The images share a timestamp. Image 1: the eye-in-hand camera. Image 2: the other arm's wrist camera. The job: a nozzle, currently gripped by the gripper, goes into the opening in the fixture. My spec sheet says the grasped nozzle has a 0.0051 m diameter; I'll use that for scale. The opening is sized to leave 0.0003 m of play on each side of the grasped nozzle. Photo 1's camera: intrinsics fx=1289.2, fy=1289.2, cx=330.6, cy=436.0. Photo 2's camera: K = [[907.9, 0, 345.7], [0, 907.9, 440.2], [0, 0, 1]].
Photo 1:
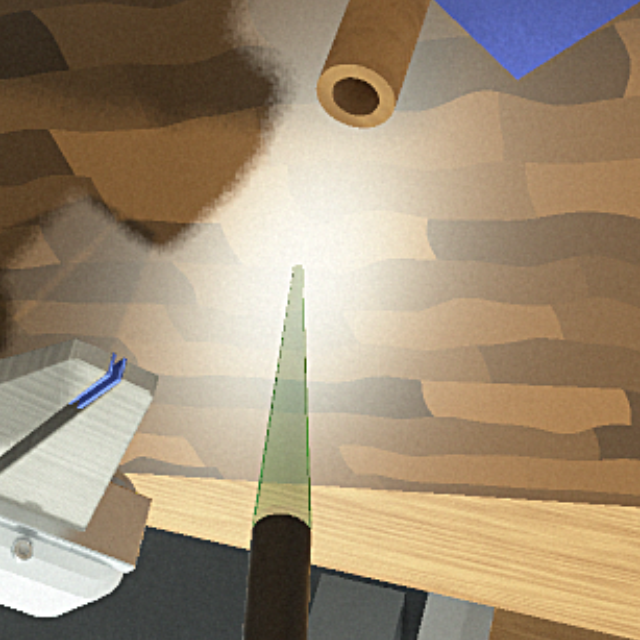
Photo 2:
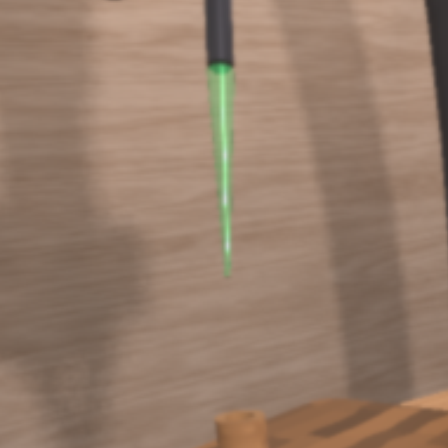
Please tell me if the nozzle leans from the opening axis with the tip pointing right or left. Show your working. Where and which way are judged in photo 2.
Tip at [227, 276]
30 mm back along its center line: [221, 112]
If it were straight, that would be at [207, 98]
The difference has a component of 13.2 px right
At about 5.75 px/mm, that's 13.2 / 5.75 = 2.3 mm
Its rear end leans asin(2.3 / 30) = 4° that way, so its tip points left
So: left
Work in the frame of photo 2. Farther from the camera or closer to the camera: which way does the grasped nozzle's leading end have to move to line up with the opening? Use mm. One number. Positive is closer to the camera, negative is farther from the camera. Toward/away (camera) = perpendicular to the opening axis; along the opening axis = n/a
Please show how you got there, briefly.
Photo 2: tip at [227, 276], opening at [239, 416]
Photo 1: tip at [298, 268], opening at [355, 96]
Let g be the gap along the axis, d the offset away from photo 2's camera, and s the offset to the right in photo 2
s ≈ 0.6 mm
In photo 2 it looks 25.1 mm out along the axis: 0.97 g + 0.26 d = 25.1
In photo 1 it looks 18.6 mm out along the axis: 0.69 g - 0.7 d + 0.19 s = 18.6
Solving: g = 26.1 mm, d = -0.7 mm
So: -0.7
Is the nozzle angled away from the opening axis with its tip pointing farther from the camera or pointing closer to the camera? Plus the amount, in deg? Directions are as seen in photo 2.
closer, 19°
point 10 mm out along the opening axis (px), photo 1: [333, 156]
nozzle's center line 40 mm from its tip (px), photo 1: [280, 546]
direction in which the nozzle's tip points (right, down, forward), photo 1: [0.02, -0.67, 0.74]
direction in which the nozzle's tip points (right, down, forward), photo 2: [0.04, 1.00, -0.05]
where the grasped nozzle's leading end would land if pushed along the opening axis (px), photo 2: [243, 416]
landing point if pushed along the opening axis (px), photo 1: [357, 101]
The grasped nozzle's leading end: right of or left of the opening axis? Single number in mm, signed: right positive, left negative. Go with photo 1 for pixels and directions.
0.4
